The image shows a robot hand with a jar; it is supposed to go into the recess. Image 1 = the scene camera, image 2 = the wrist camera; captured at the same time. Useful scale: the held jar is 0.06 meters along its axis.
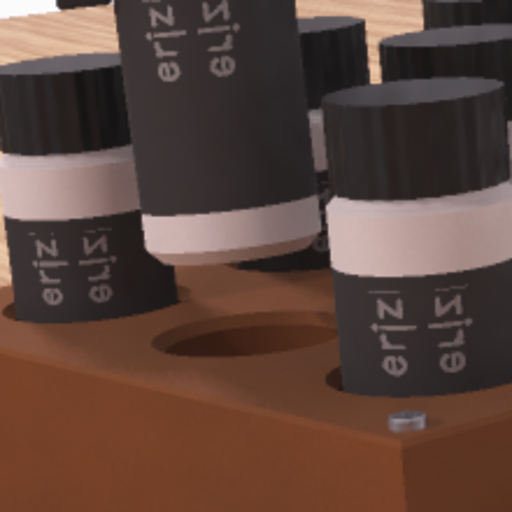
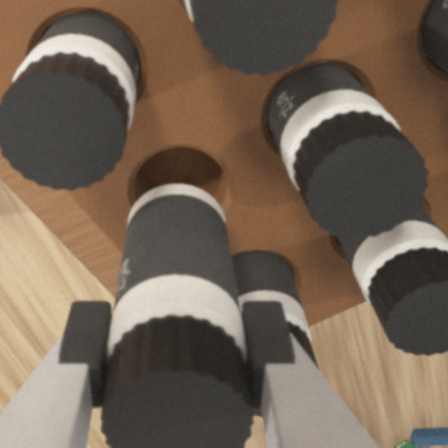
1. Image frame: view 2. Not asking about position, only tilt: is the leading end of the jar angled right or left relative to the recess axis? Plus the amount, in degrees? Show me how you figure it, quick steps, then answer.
Leading end at (176, 223)
50 mm back along its center line: (176, 376)
If it were straight, that would be at (181, 389)
The difference has a component of 4.4 px left
At about 5.75 px/mm, that's 4.4 / 5.75 = 0.8 mm
Its rear end leans asin(0.8 / 50) = 1° that way, so its leading end points right
Answer: 1° right
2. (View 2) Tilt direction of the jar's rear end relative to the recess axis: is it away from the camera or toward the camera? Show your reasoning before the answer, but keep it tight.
If it were straight, the jar would be seen about 35° from end-on
It's seen about 32° from end-on
Its rear end leans 35 - 32 = 3° toward the camera, so its leading end points away from the camera
Answer: toward
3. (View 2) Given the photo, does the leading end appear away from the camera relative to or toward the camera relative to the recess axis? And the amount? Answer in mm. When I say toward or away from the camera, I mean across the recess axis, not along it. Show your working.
View 2: leading end at (176, 223), recess at (180, 191)
View 1: leading end at (235, 253), recess at (253, 333)
Let g be the gap along the axis, d the offset away from view 2's camera, and s the offset to the right in view 2
s ≈ -1.4 mm
In view 2 it looks 8.2 mm out along the axis: 0.53 g + 0.85 d + 0.01 s = 8.2
In view 1 it looks 11.5 mm out along the axis: 0.98 g - 0.21 d + 0.01 s = 11.5
Solving: g = 12.2 mm, d = 2.1 mm
Answer: 2.1 mm away
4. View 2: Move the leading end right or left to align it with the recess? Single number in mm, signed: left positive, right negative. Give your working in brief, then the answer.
Leading end at (176, 223), recess at (180, 191)
Gap along the axis ≈ 12.2 mm
Pushed straight in, it lands at (175, 198)
Its miss has a component of 4.9 px left
Scale that way ≈ 3.58 px/mm
Offset = 4.9 / 3.58 = 1.4 mm
Answer: -1.4
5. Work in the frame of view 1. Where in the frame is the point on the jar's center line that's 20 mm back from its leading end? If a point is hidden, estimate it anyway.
(218, 111)
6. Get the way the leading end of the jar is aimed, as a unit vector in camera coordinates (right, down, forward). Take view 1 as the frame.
[0.11, 0.96, 0.25]
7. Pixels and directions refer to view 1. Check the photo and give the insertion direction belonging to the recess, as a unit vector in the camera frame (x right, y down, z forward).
[0.08, 0.95, 0.31]
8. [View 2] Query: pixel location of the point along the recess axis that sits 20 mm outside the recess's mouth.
(182, 235)
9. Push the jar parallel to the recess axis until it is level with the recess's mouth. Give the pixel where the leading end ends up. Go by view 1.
(244, 337)
